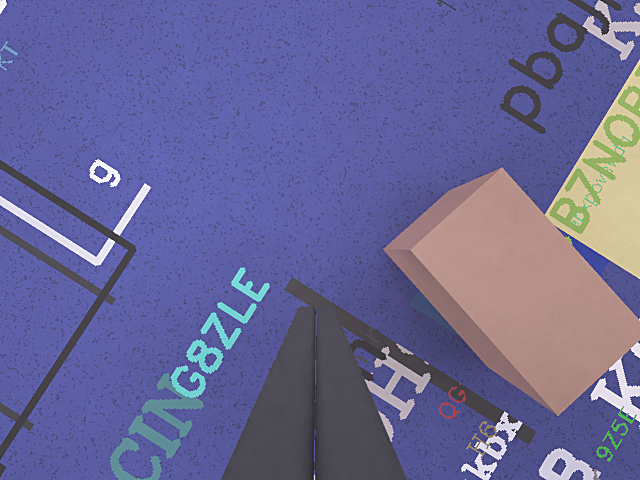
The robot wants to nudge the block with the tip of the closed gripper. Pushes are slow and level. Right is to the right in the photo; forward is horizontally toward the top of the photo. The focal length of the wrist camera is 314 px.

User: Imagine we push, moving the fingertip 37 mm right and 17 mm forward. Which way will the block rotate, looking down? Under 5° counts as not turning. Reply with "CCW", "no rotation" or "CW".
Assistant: CW

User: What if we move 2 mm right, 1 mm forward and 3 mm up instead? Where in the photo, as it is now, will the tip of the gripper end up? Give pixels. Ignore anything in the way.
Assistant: [321, 324]
